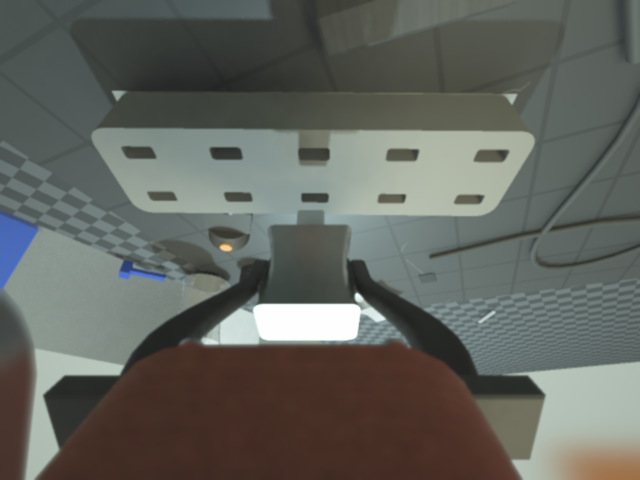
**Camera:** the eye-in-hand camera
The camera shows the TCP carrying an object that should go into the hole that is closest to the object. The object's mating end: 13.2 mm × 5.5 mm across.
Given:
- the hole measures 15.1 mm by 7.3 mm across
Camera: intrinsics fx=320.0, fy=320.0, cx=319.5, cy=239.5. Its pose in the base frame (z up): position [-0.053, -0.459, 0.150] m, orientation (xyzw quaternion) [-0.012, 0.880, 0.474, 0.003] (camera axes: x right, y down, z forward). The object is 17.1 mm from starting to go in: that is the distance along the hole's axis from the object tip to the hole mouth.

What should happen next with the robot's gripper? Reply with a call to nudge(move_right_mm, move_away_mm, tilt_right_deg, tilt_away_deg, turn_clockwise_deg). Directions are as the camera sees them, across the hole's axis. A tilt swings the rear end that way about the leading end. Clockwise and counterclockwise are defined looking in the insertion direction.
nudge(1.7, 5.3, -1, 7, 0)
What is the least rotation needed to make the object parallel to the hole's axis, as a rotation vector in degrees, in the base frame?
[-7, 1, 0]
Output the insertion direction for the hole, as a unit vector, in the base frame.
[0.00, 0.08, -1.00]
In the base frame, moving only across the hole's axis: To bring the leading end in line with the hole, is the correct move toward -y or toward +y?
+y
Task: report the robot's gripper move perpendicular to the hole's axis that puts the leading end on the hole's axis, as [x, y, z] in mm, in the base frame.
[-1.5, 5.3, 0.5]
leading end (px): (311, 214)
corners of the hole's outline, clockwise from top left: (300, 192), (328, 193), (328, 202), (301, 202)
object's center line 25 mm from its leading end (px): (309, 250)
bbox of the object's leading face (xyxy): [298, 210, 323, 218]
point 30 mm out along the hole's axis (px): (313, 241)
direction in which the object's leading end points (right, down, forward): [0.00, -0.70, 0.71]
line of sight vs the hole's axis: 44°
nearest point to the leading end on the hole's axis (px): (314, 221)
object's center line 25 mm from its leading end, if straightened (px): (309, 255)
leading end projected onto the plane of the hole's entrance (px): (312, 190)
